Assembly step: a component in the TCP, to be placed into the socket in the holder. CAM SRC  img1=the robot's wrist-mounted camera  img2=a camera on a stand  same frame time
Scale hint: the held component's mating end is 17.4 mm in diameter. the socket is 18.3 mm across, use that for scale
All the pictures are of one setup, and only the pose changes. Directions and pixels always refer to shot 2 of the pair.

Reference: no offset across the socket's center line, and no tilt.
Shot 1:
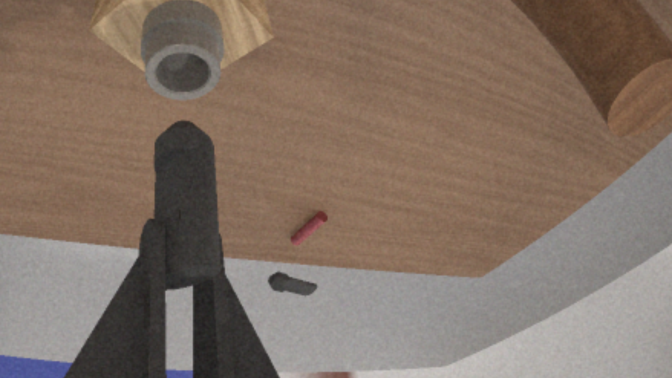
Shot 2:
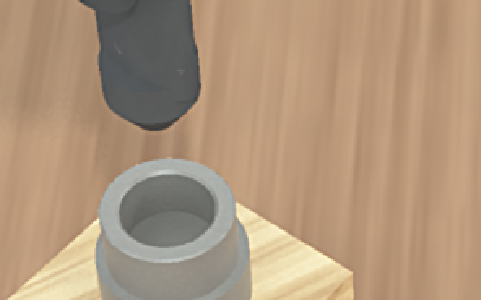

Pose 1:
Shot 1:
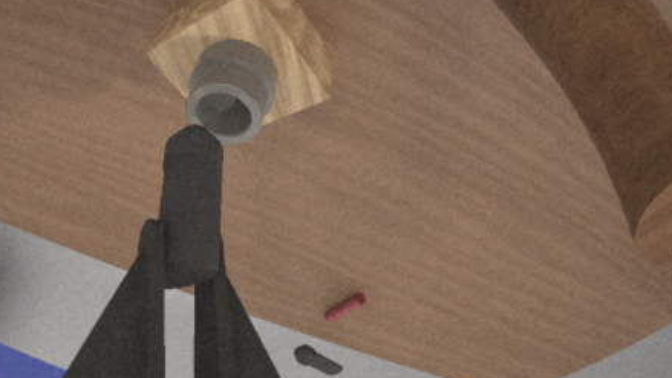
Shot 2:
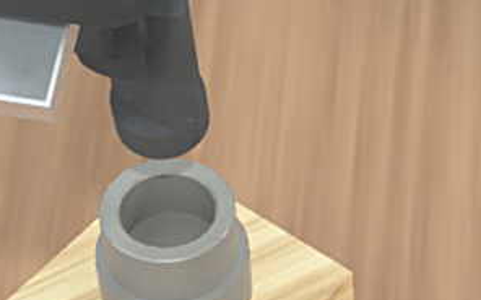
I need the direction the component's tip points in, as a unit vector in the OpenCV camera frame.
[0.02, 0.38, 0.93]
